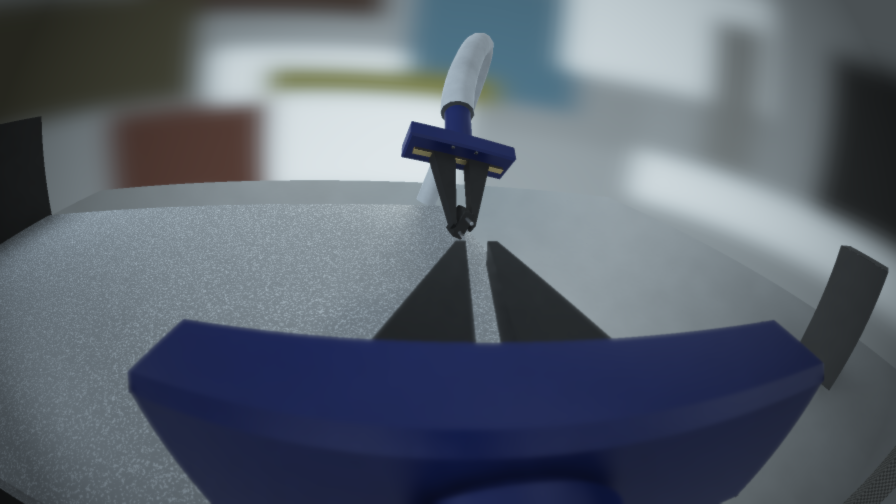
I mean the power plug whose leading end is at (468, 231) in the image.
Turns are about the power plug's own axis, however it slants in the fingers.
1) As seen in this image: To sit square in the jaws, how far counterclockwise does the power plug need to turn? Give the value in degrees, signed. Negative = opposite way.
+14
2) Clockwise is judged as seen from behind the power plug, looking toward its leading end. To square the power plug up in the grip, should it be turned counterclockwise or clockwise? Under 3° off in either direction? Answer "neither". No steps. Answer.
Clockwise
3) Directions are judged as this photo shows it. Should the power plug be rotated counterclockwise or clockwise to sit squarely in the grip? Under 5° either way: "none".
Counterclockwise
